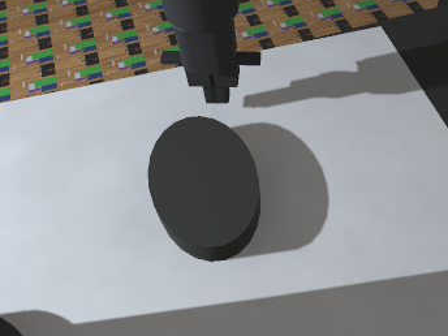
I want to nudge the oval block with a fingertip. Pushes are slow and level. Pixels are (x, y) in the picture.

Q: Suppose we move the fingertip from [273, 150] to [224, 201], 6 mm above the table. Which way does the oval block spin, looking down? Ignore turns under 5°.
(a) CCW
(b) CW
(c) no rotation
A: b
